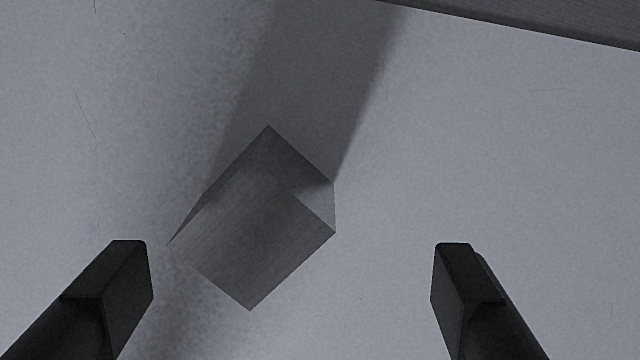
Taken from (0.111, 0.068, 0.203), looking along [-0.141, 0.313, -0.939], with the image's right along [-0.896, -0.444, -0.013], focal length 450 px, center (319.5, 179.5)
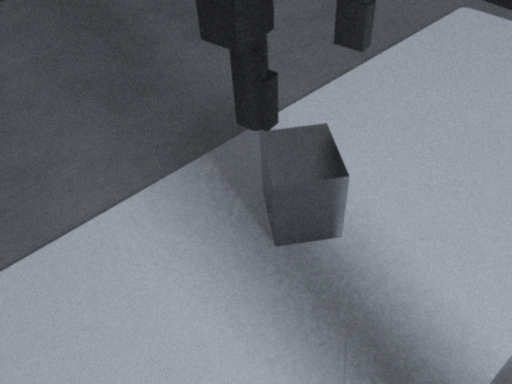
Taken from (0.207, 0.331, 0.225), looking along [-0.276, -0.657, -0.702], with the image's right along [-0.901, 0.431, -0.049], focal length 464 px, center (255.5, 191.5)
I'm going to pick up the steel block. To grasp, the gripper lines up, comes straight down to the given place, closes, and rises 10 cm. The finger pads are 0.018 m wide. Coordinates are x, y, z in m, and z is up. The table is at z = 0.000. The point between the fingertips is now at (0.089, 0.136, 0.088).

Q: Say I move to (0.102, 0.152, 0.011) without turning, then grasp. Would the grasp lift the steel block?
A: Yes
